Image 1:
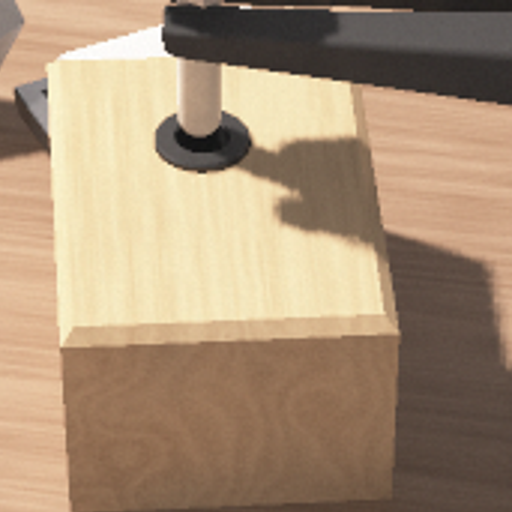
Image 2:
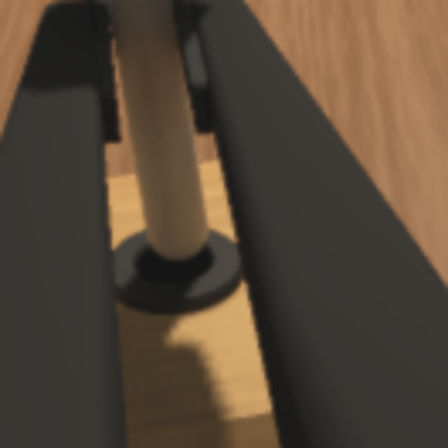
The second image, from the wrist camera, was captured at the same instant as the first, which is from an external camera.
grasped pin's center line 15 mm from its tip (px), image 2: [157, 108]
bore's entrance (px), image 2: [173, 259]
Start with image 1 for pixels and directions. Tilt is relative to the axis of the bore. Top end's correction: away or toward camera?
away
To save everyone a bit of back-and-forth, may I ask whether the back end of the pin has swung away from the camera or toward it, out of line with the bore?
Toward
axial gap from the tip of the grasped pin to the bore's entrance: 0.2 mm
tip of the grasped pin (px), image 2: [181, 254]
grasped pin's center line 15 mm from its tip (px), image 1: [199, 50]
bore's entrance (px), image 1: [202, 135]
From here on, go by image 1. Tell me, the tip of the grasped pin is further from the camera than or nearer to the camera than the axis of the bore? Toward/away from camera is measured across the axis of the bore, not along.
further
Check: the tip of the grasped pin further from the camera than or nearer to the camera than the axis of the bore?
further
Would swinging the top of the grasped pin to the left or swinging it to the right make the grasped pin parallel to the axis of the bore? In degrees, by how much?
1° left
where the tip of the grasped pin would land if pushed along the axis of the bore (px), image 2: [181, 256]
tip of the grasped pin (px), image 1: [199, 130]
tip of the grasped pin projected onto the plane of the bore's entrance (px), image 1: [199, 131]
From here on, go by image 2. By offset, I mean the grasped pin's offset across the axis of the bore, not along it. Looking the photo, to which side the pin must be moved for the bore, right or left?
Left
